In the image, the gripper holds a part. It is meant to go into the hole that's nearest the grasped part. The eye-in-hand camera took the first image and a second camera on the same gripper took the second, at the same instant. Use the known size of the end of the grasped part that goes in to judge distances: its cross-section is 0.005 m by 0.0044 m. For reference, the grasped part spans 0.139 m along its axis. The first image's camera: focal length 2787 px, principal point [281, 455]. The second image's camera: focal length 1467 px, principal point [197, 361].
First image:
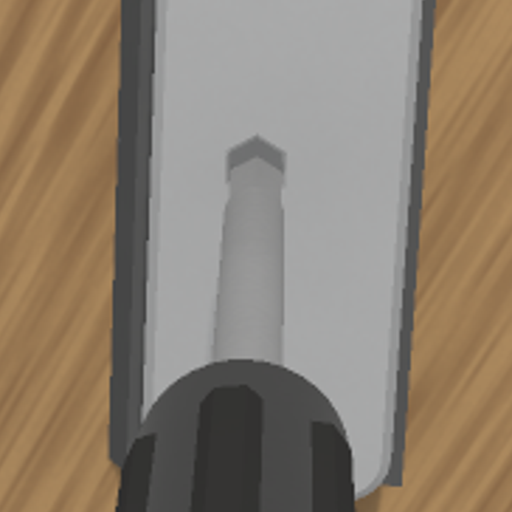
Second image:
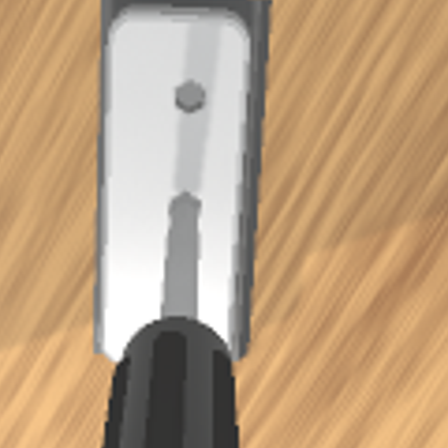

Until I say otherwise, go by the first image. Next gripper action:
It's lined up and straight, so guide it straight in.
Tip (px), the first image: [255, 183]
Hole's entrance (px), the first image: [255, 168]
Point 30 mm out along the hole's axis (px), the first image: [250, 270]
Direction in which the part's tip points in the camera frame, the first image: [0.00, -0.36, 0.93]
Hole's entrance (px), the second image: [184, 208]
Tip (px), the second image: [184, 216]
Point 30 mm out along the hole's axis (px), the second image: [182, 264]
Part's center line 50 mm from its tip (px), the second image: [178, 322]
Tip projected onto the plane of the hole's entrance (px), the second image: [184, 208]
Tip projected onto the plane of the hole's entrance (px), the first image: [256, 168]
